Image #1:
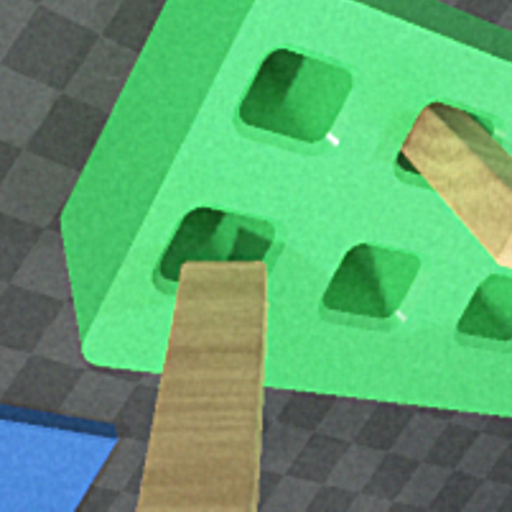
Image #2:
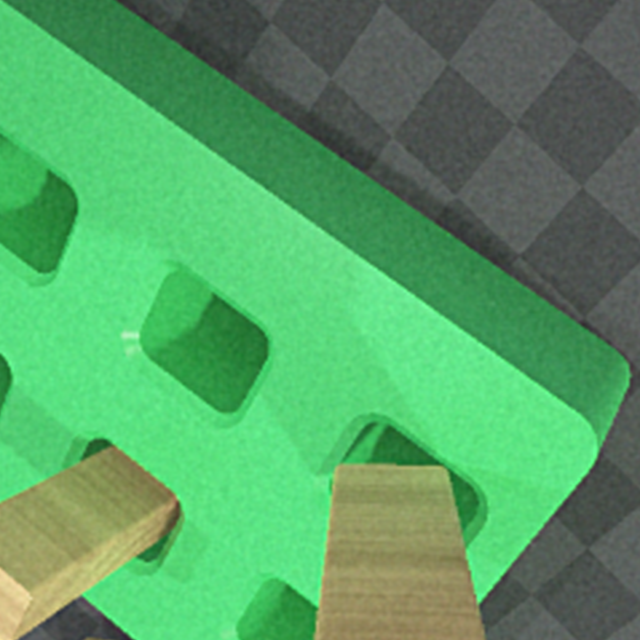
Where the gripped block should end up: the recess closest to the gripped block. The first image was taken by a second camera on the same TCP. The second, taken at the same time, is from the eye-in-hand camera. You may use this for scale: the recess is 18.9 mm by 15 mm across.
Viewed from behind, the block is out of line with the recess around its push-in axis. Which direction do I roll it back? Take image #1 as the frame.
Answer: Clockwise
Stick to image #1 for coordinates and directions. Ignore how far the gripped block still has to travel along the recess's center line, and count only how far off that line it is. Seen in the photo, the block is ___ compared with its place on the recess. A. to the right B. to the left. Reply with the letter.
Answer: B
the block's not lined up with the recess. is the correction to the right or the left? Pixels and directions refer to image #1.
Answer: to the right
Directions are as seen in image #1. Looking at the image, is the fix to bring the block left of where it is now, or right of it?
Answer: The fix is to bring it right.
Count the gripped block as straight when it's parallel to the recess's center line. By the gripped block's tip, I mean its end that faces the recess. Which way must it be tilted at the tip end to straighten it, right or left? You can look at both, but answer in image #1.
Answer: left
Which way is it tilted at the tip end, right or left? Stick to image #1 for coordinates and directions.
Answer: right
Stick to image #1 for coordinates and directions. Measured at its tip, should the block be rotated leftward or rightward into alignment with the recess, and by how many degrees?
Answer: Leftward, 21°
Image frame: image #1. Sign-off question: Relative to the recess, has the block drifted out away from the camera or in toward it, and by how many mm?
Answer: Out away from the camera, 1.5 mm
